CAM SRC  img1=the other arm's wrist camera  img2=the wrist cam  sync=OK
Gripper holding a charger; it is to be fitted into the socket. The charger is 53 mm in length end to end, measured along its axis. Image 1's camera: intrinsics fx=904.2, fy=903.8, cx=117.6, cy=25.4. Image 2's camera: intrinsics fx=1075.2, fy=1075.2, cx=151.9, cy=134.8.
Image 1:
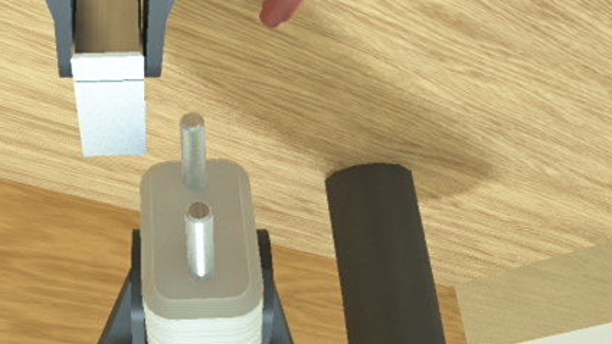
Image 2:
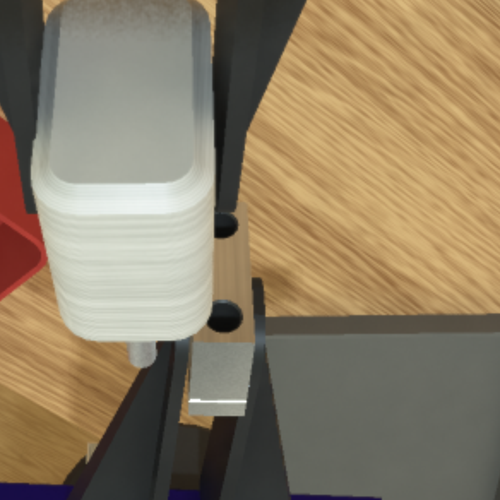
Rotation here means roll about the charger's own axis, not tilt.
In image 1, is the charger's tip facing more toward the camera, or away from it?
Toward
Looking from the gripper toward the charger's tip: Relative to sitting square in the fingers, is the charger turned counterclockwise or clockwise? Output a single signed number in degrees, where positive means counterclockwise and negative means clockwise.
-2
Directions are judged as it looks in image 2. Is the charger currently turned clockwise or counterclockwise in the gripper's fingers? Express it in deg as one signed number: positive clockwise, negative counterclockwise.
2
